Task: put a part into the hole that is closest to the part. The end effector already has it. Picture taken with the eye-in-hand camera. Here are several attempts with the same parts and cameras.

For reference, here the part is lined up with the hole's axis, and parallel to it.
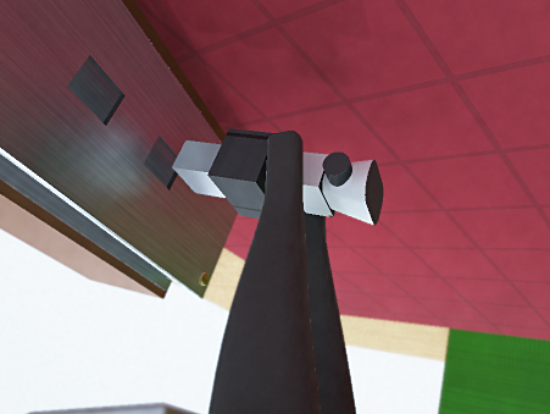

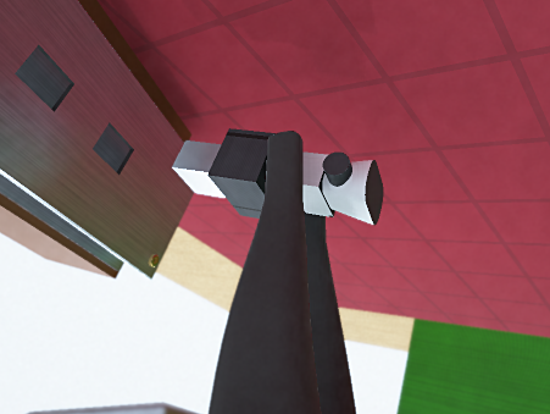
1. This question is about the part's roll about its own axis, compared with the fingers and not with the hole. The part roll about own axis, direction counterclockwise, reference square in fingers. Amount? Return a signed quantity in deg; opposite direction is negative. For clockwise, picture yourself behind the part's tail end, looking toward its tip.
0

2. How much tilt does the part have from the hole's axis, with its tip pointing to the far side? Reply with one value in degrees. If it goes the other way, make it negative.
2

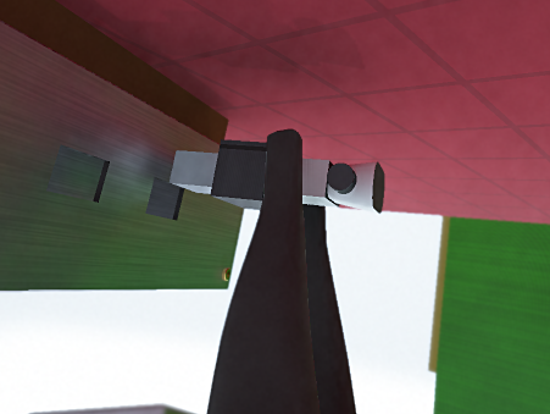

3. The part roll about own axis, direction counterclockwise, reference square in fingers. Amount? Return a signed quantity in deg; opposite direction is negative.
18

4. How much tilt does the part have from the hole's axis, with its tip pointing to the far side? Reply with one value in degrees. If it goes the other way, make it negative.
-3

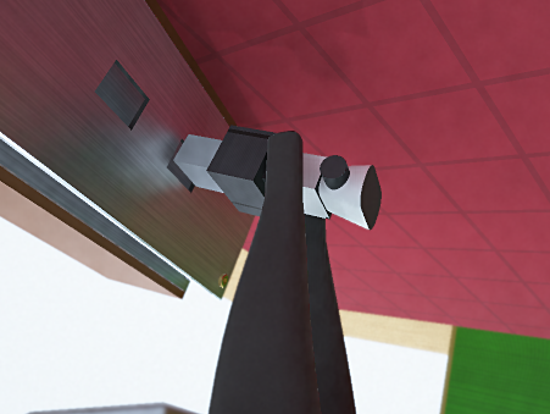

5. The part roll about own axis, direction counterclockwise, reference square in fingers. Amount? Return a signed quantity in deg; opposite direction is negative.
0

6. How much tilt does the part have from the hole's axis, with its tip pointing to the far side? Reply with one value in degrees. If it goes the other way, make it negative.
1

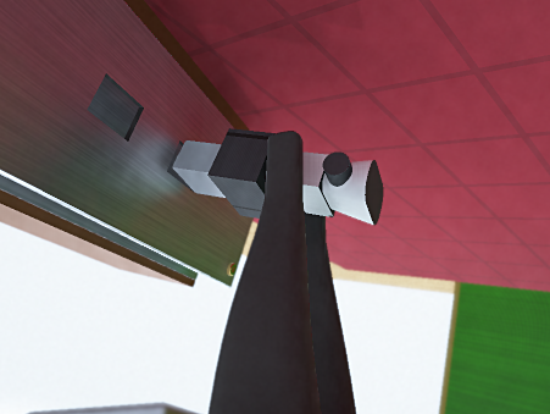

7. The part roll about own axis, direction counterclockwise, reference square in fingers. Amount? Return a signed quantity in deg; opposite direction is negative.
0

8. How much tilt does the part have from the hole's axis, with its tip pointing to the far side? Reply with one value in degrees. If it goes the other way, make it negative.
0

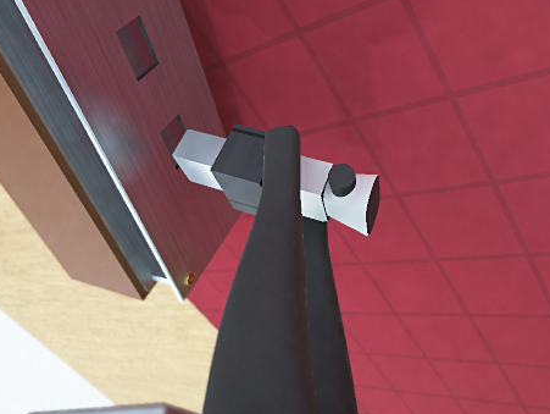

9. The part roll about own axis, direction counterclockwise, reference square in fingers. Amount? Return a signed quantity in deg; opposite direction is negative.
0

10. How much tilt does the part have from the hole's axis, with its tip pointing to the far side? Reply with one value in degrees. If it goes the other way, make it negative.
-6
